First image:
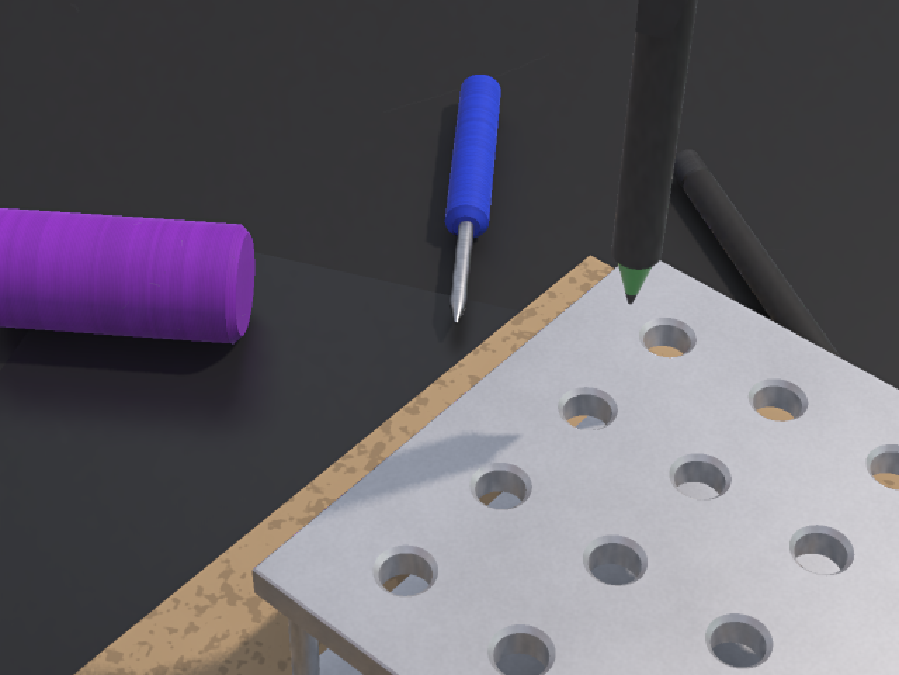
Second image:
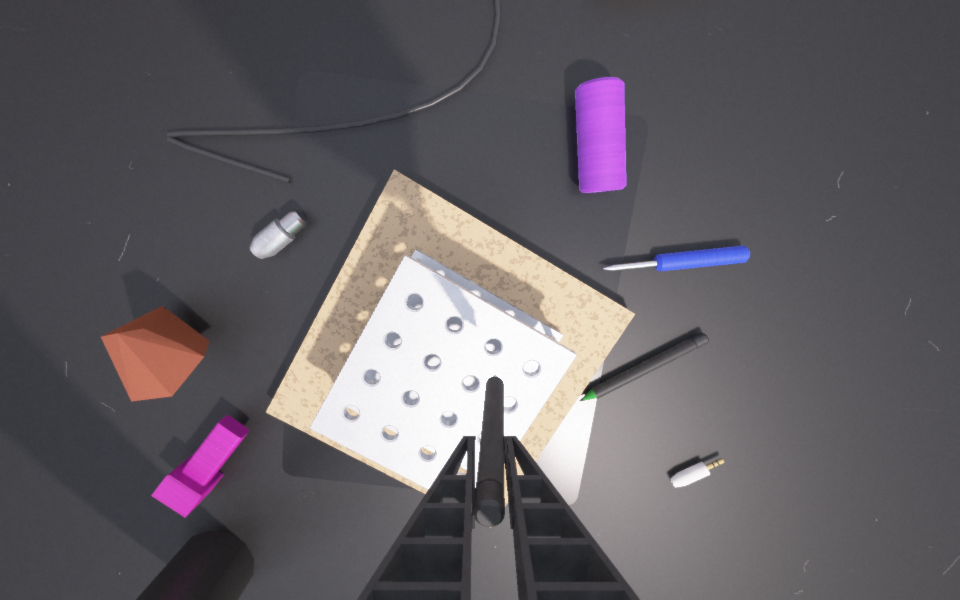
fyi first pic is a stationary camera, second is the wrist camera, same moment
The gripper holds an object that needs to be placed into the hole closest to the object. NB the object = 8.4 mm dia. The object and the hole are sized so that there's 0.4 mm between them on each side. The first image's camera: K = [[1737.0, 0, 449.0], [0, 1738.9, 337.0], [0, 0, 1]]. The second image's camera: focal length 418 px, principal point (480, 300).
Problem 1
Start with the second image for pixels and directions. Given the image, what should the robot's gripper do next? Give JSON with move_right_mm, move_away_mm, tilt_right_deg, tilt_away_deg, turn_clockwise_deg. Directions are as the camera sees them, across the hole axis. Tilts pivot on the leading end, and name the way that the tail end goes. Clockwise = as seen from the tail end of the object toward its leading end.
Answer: {"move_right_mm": 0.9, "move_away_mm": -5.4, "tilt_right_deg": 3, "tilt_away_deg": 0, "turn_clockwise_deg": 0}
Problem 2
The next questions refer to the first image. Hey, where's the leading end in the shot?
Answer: (630, 302)
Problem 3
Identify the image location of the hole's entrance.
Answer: (587, 408)
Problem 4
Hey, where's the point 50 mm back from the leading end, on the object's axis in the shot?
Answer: (658, 73)
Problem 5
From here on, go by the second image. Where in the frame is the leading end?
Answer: (495, 375)
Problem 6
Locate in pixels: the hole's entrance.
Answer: (493, 347)
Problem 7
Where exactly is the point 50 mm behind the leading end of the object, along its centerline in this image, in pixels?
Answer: (493, 425)
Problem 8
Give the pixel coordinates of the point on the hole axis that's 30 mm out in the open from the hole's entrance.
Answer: (495, 366)
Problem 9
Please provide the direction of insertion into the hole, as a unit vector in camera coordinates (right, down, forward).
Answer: [-0.01, -0.19, 0.98]
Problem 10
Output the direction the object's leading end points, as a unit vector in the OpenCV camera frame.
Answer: [0.05, -0.20, 0.98]
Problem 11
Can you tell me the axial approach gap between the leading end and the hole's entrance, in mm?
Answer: 28 mm
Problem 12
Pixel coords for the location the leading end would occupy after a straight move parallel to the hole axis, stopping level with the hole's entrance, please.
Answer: (493, 356)
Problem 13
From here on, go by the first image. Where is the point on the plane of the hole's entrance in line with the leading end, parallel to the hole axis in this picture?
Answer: (617, 413)
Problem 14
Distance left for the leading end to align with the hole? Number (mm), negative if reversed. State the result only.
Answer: 5
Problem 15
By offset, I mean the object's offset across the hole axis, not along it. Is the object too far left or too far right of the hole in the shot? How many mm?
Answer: Right, 5 mm
